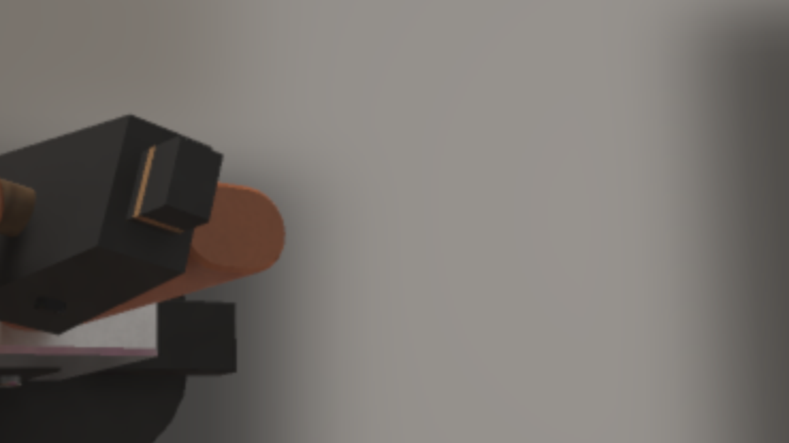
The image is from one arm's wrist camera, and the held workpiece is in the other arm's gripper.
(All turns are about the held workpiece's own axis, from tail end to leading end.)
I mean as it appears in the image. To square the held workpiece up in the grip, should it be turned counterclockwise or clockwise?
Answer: counterclockwise
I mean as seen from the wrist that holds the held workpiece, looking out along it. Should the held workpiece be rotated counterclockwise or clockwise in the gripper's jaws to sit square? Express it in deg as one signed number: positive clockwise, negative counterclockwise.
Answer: 13
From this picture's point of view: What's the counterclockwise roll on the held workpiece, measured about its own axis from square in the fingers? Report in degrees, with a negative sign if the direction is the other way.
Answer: -13
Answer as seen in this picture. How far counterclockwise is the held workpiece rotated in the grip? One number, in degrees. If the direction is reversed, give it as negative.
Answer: -13
